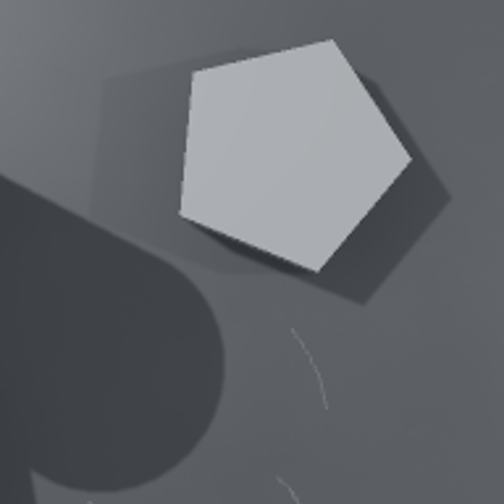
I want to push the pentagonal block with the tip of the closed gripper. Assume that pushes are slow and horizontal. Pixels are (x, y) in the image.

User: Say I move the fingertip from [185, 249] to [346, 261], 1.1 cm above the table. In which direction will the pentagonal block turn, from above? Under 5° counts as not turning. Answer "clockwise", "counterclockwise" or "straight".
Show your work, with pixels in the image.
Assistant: In the image, it goes mostly right.
The center of mass is at [286, 155].
The push's line passes below the center of mass.
Pushing right, below the center of mass, turns it counterclockwise.
Answer: counterclockwise
